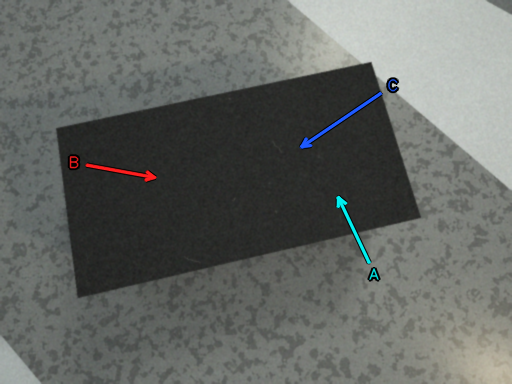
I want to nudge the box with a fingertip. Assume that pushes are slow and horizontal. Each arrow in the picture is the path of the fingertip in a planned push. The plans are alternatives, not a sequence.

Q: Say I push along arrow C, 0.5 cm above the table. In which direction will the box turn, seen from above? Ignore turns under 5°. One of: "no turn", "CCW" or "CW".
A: no turn

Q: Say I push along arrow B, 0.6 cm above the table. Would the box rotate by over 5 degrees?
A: No

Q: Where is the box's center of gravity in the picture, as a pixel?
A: (237, 184)
